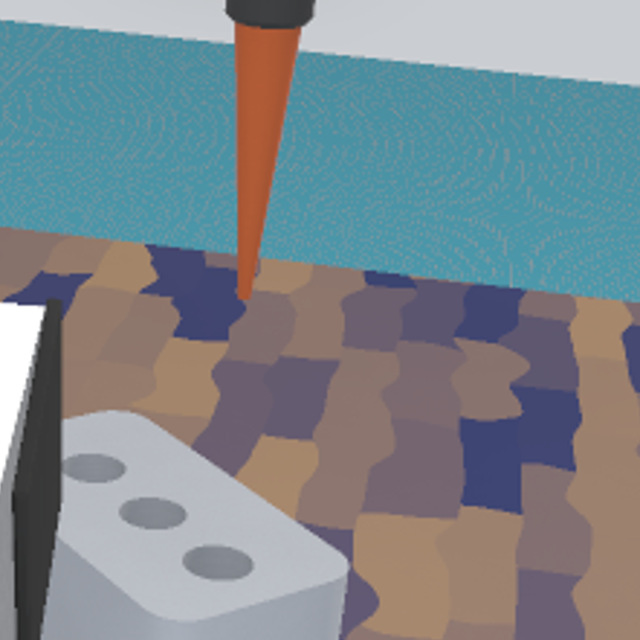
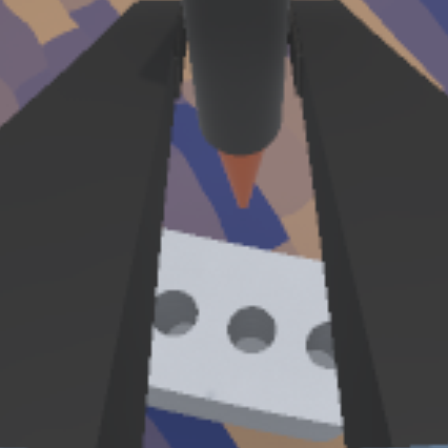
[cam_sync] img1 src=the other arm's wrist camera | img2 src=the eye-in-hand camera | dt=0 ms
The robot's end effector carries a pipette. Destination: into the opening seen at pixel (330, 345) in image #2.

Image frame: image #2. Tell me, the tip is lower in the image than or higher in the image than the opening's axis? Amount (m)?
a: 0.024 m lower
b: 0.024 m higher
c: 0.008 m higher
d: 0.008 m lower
b
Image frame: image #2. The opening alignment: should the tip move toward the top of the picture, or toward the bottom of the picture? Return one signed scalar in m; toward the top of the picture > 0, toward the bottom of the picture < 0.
-0.024
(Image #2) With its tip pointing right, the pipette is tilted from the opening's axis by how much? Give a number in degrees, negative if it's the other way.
1
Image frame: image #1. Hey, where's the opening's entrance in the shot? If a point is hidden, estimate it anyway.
[218, 562]
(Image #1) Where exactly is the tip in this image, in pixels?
[244, 297]
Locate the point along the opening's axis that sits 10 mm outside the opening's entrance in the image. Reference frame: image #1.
[223, 505]
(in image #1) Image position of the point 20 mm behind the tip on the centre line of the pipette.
[255, 176]
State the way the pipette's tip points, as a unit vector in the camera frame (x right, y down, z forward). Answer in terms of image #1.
[-0.05, 0.86, 0.51]
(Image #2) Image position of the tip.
[243, 204]
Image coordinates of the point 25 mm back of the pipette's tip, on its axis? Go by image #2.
[241, 160]
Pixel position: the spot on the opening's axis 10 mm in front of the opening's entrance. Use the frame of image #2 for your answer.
[334, 338]
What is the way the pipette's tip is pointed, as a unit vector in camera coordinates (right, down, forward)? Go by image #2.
[0.02, 0.48, 0.87]
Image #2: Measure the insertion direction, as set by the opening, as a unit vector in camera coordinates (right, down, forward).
[0.01, 0.49, 0.87]
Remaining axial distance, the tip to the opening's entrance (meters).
0.032 m
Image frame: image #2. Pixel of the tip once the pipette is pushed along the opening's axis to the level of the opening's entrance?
[243, 245]
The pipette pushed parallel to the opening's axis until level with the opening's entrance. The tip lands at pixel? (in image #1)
[227, 473]
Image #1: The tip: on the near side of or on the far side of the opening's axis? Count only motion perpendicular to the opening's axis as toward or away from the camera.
far side
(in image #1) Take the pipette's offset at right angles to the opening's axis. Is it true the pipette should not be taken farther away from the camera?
Yes
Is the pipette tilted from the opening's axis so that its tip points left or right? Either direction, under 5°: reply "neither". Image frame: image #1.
neither
